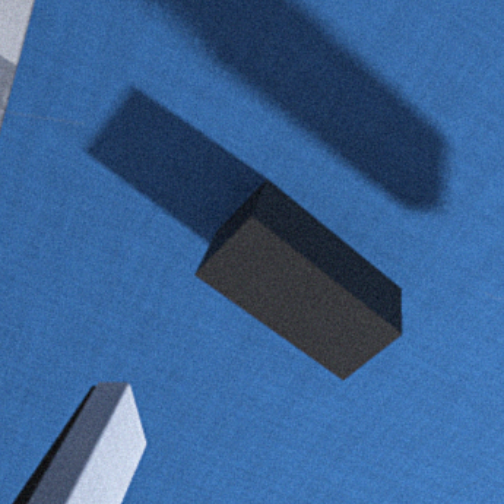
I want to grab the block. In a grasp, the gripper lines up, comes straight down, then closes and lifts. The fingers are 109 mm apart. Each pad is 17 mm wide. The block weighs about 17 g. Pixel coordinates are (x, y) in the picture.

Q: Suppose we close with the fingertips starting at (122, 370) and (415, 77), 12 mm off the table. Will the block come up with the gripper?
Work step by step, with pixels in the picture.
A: Way in: clear.
The fingers overlap it by 7 mm from their tips.
Width at the pads: 20 mm
Once gripped, the pads press on it head-on.
Weight: about 17 g
Center of mass: (306, 282), 18 mm horizontally from the middle of where it's gripped
The pads can hold that.
Answer: Yes.
